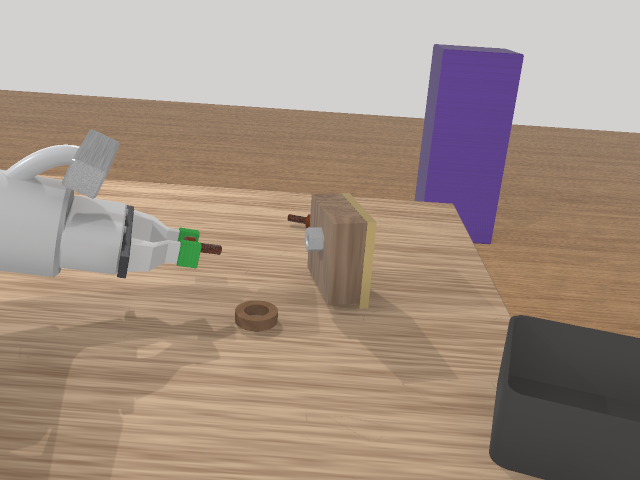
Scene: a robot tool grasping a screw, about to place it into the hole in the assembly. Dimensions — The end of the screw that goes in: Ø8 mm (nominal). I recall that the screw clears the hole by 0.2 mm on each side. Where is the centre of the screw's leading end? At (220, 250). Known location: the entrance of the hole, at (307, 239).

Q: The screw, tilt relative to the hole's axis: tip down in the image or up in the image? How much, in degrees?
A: down, 9°
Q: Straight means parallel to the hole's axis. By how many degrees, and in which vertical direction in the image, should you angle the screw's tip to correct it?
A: 9° up
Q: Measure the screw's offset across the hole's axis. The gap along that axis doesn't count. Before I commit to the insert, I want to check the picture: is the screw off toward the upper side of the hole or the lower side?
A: It's off toward the lower side in the picture.
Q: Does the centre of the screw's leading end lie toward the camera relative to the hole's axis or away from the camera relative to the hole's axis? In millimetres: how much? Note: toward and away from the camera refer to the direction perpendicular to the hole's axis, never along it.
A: Hard to tell from this view: probably between 1.0 mm away and 16.0 mm away. I'd look again from closer, or from another side.
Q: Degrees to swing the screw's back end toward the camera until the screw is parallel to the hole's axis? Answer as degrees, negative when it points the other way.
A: -16
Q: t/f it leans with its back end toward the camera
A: true
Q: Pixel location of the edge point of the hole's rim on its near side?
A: (308, 239)
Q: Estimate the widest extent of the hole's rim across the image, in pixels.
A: 10 px
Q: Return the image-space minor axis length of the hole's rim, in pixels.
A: 2 px
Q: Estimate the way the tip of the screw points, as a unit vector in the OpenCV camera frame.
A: [0.86, 0.12, 0.49]
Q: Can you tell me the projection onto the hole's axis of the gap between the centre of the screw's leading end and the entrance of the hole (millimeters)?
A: 69.9 mm
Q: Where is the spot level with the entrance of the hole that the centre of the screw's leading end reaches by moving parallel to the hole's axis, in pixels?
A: (306, 246)
